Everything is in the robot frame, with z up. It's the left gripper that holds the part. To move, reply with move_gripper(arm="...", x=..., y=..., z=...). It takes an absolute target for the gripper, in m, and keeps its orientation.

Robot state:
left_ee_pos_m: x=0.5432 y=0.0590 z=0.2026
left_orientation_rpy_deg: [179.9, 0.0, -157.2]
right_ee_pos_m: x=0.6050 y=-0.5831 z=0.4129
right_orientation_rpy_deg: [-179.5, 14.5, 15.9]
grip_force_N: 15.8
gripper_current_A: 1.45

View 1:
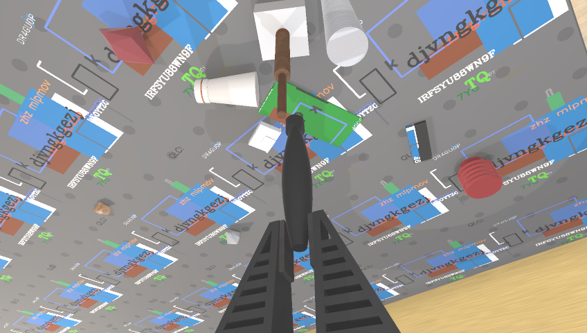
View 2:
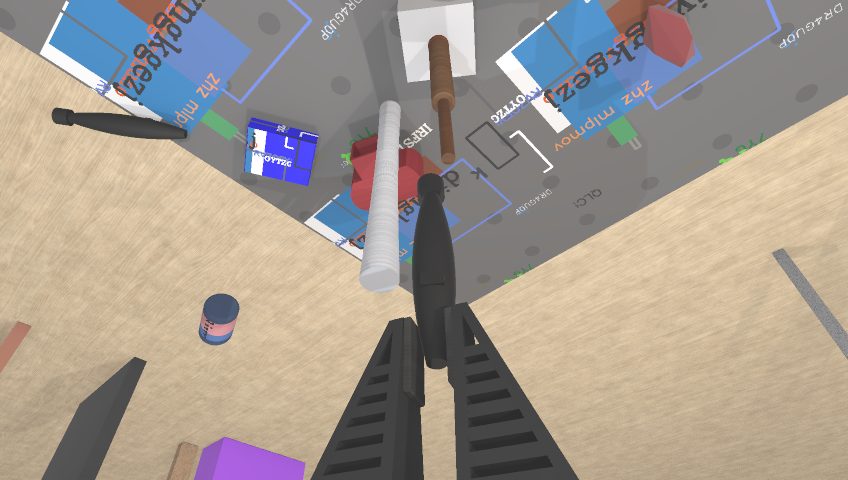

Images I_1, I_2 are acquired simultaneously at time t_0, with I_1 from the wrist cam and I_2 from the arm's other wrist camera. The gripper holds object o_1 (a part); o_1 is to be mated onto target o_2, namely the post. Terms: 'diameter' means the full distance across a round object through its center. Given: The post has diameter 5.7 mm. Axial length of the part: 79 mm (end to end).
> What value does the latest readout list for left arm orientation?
[179.9, 0.0, -157.2]

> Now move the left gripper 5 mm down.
move_gripper(arm="left", x=0.5432, y=0.0590, z=0.1976)

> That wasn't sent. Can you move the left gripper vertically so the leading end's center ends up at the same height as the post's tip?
move_gripper(arm="left", x=0.5432, y=0.0590, z=0.1916)
